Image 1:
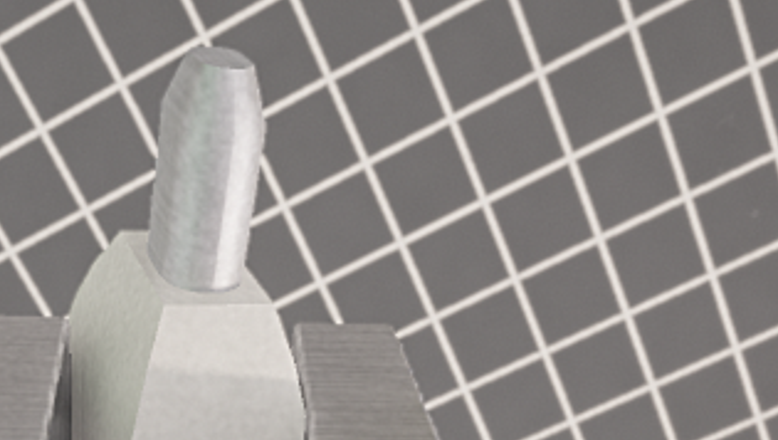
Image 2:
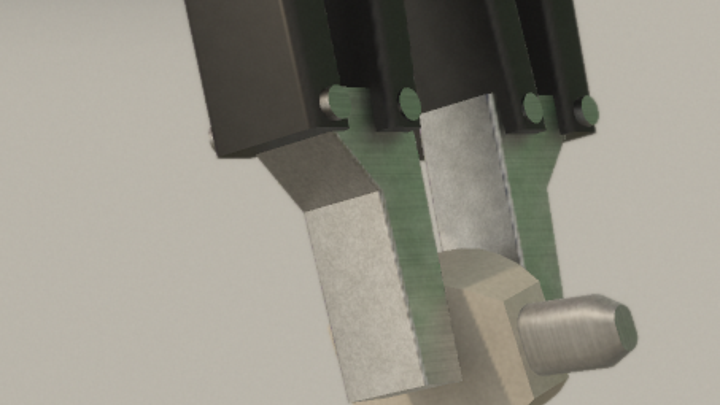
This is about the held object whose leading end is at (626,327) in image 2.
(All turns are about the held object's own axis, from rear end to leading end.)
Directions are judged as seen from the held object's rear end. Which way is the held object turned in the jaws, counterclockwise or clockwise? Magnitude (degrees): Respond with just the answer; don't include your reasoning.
clockwise, 16°
